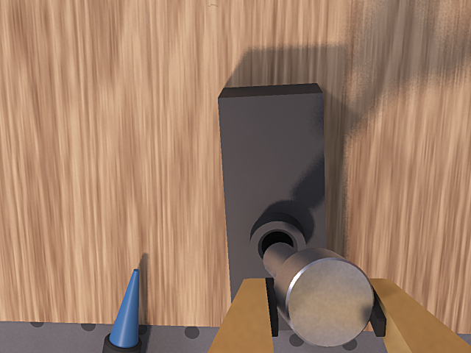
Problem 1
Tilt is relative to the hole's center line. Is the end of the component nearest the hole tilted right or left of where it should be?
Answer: left

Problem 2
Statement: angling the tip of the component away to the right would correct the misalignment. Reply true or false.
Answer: true

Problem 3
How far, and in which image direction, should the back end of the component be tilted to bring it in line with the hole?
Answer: 12.4° to the left

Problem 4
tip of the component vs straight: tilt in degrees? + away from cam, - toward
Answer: +11.9°

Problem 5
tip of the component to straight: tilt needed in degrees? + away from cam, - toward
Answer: -11.9°

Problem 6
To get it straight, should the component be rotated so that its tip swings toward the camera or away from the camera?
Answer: Toward the camera

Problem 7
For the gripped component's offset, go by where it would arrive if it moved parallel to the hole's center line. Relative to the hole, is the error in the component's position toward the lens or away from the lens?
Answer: Toward the lens

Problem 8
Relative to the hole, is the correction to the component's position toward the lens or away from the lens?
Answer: Away from the lens

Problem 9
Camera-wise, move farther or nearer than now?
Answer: Farther
